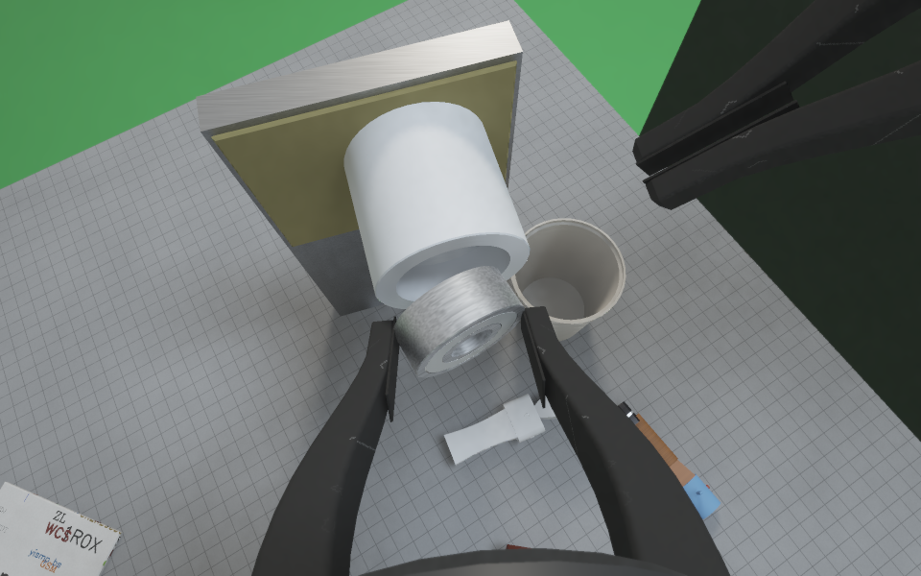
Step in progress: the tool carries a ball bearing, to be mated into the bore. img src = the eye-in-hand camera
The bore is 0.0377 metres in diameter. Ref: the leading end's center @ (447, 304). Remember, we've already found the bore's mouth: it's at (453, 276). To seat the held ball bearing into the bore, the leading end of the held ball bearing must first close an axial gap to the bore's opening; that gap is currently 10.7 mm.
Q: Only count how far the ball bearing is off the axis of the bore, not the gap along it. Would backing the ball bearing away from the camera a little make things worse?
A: No
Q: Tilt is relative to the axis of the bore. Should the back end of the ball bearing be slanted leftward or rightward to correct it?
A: It should be slanted leftward.
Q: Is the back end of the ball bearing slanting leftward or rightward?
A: It slants rightward.
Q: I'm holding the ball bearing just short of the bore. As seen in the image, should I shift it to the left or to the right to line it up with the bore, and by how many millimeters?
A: To the right, 4.3 mm
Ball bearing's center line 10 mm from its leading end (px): (464, 331)
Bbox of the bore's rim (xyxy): [396, 245, 510, 301]
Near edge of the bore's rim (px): (447, 251)
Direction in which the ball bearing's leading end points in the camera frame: [-0.51, -0.79, 0.34]
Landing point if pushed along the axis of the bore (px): (438, 272)
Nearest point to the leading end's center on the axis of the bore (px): (463, 306)
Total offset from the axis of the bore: 7.4 mm
